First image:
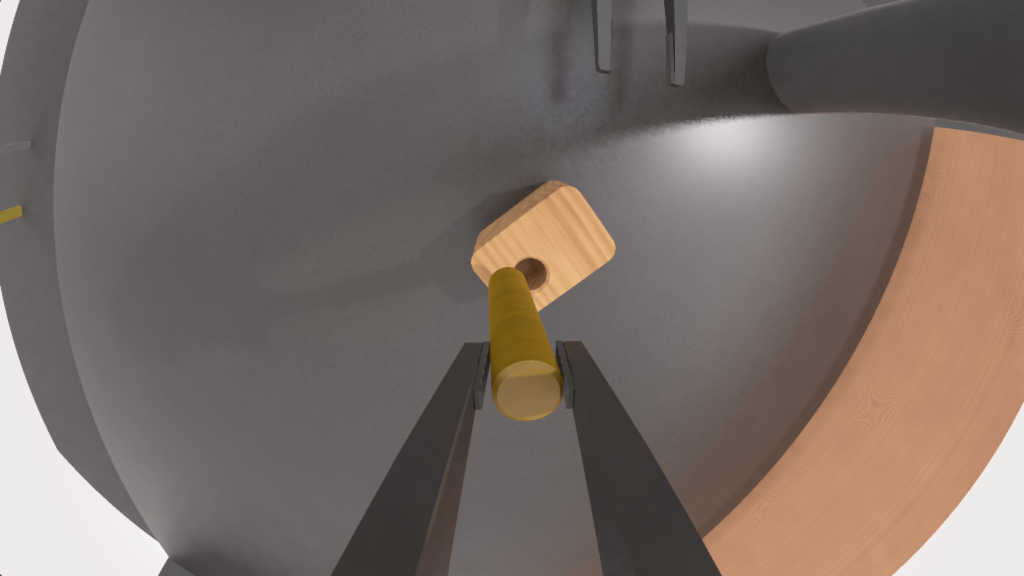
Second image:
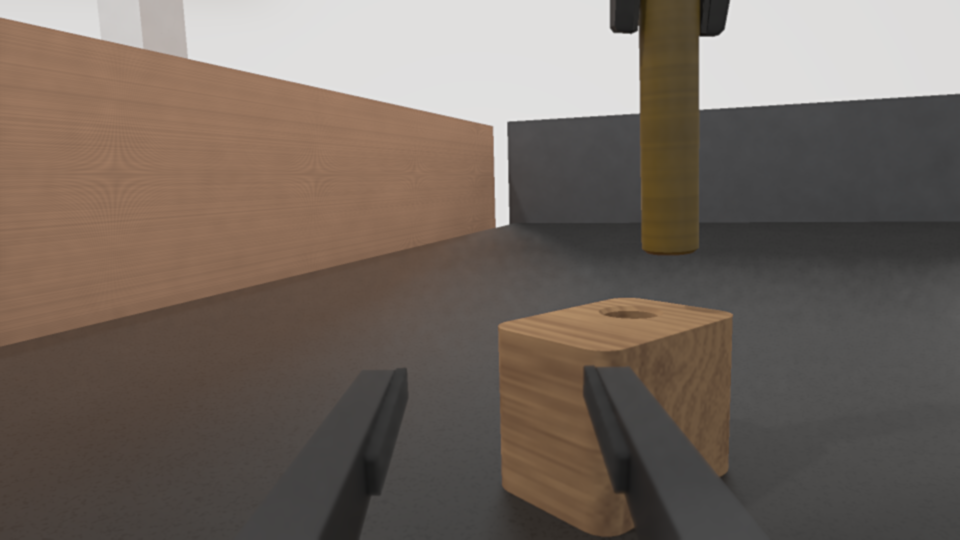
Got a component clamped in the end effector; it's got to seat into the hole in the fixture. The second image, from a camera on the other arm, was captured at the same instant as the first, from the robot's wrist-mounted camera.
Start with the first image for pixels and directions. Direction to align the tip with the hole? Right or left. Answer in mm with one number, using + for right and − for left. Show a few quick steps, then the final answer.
Tip at (507, 284), hole at (530, 275)
Gap along the axis ≈ 22.7 mm
Pushed straight in, it lands at (506, 271)
Its miss has a component of 22.7 px left
Scale that way ≈ 1.69 px/mm
Offset = 22.7 / 1.69 = 13.4 mm
Final answer: 13.4
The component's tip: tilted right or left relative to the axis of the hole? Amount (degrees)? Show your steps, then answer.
Tip at (507, 284)
50 mm back along its center line: (514, 320)
If it were straight, that would be at (509, 326)
The difference has a component of 5.6 px right
At about 2.49 px/mm, that's 5.6 / 2.49 = 2.2 mm
Its rear end leans asin(2.2 / 50) = 3° that way, so its tip points left
Final answer: left, 3°
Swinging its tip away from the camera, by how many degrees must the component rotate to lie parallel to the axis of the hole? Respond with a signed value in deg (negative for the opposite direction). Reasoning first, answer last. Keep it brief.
Tip at (507, 284)
50 mm back along its center line: (514, 320)
If it were straight, that would be at (509, 326)
The difference has a component of 4.8 px towards the camera
At about 2.24 px/mm, that's 4.8 / 2.24 = 2.1 mm
Its rear end leans asin(2.1 / 50) = 2° that way, so its tip points away from the camera
Final answer: -2
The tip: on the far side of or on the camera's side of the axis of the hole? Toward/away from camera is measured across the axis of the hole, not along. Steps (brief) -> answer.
The first image: tip at (507, 284), hole at (530, 275)
The second image: tip at (670, 251), hole at (630, 311)
Let g be the gap along the axis, d the offset away from the first image's camera, and s the offset to the right in the first image
s ≈ -13.4 mm
In the first image it looks 2.0 mm out along the axis: 0.32 g + 0.94 d + 0.09 s = 2.0
In the second image it looks 22.5 mm out along the axis: 0.98 g + 0.19 d - 0.08 s = 22.5
Solving: g = 22.7 mm, d = -4.3 mm
Final answer: camera's side
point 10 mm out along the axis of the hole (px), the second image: (630, 285)
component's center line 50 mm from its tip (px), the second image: (669, 112)
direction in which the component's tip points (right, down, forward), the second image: [0.06, 0.98, 0.19]
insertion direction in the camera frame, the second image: [0.03, 0.99, 0.14]
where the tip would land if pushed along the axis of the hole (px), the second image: (669, 311)
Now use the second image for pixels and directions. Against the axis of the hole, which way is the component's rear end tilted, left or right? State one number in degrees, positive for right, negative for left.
-1
